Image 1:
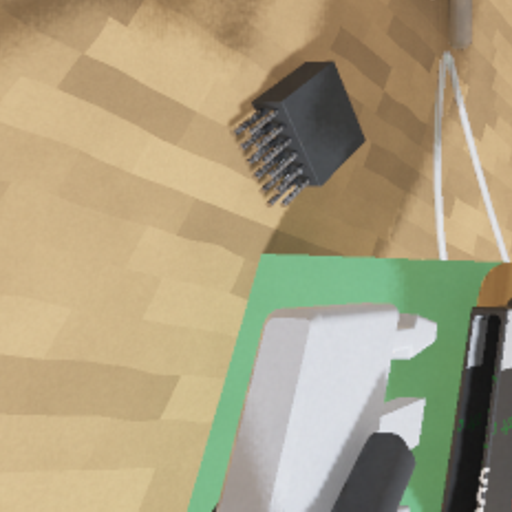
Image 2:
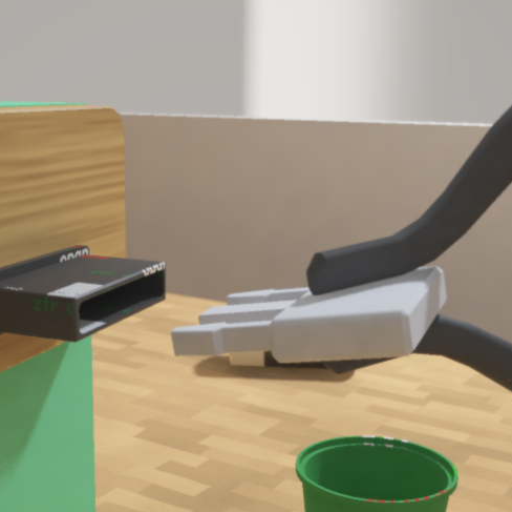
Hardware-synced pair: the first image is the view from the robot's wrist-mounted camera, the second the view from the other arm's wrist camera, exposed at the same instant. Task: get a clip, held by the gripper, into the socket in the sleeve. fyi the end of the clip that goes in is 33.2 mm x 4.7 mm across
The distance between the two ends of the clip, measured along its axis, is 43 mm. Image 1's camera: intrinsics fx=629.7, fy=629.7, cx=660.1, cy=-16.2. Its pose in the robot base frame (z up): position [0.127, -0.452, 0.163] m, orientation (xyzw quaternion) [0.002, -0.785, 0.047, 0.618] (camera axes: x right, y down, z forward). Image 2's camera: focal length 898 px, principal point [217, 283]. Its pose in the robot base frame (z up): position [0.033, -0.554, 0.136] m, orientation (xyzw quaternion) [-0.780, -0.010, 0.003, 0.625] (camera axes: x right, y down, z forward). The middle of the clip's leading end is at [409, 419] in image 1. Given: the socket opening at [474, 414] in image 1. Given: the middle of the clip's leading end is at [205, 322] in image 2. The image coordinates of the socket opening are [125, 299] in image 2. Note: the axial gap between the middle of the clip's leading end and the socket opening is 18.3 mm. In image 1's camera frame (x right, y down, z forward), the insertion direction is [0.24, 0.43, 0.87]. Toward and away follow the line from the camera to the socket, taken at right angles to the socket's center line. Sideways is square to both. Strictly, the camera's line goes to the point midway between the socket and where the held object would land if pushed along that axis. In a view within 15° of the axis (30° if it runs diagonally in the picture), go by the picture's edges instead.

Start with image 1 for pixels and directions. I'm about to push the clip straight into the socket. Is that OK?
No. Swing the clip's tail end 3.9° toward the top of the picture and 9.5° further from the camera, pivoting on its leading end. Move the clip 2.2 mm toward the bottom of the picture and 1.9 mm nearer to the camera. Then guide it straight in.
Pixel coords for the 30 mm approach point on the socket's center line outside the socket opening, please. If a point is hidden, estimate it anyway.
[377, 445]
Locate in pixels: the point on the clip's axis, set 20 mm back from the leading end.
[350, 448]
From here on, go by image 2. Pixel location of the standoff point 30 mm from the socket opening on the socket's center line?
[266, 315]
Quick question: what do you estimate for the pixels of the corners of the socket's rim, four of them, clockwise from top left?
[78, 302], [163, 268], [164, 295], [79, 335]
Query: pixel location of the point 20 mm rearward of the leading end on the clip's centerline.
[304, 315]
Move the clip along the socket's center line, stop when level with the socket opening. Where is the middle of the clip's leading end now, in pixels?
[121, 312]
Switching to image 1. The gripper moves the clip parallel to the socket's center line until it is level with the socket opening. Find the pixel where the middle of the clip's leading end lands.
[464, 404]
